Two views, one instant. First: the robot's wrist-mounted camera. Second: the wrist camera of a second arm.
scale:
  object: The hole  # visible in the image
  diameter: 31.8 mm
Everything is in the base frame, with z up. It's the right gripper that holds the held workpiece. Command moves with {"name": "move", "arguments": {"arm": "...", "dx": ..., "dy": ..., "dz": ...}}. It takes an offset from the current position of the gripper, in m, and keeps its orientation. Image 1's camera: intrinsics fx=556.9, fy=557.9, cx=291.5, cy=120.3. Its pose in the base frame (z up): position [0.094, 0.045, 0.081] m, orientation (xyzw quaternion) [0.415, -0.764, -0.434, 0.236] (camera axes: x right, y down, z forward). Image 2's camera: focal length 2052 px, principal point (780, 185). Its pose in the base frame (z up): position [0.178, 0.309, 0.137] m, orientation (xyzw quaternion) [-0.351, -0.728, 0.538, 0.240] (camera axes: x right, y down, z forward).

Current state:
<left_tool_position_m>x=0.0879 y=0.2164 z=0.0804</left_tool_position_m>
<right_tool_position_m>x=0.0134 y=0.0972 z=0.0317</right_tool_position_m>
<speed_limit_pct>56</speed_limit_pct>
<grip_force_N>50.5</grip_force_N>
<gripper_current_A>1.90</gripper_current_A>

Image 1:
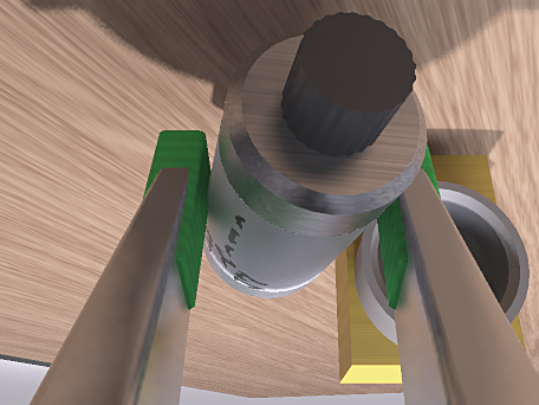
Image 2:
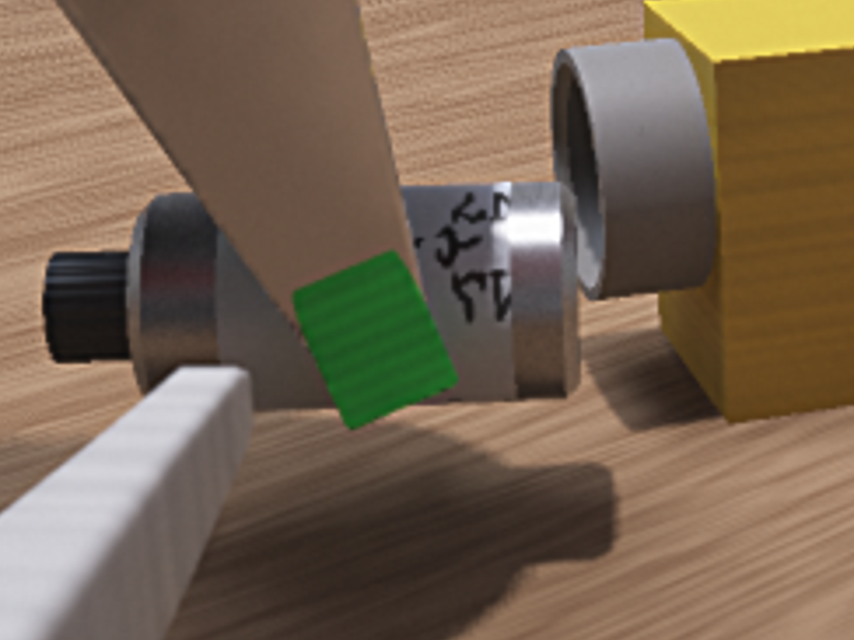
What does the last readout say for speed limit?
56%

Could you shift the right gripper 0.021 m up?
{"name": "move", "arguments": {"arm": "right", "dx": 0.0000, "dy": 0.0000, "dz": 0.0210}}
